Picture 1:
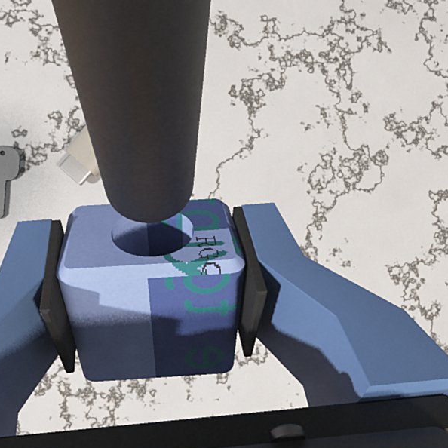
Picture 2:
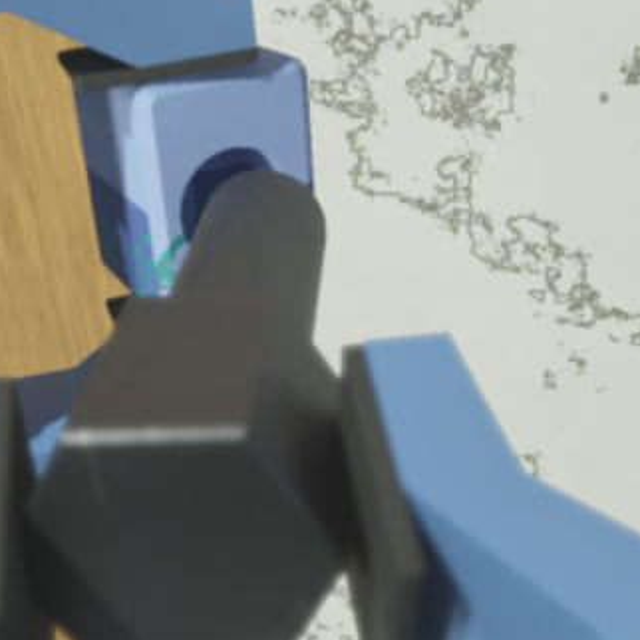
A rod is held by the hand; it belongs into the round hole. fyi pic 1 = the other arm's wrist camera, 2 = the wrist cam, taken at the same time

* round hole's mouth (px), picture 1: x=152, y=230
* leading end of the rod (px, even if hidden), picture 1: x=149, y=188
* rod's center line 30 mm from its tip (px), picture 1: x=138, y=69
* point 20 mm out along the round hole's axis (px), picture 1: x=146, y=140
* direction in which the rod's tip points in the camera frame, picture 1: [0.00, 0.34, 0.94]
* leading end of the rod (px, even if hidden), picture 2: x=265, y=226
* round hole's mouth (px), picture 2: x=236, y=208
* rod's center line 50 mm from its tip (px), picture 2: x=220, y=391
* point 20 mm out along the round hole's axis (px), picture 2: x=296, y=246
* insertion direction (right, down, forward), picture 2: [-0.39, -0.44, 0.81]
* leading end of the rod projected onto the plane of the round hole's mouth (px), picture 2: x=237, y=208
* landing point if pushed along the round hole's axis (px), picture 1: x=152, y=230
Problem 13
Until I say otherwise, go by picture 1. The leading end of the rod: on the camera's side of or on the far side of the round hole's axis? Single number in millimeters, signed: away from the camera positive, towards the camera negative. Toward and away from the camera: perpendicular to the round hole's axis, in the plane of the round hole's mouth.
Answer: 0
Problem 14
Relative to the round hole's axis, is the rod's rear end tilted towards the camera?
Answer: yes
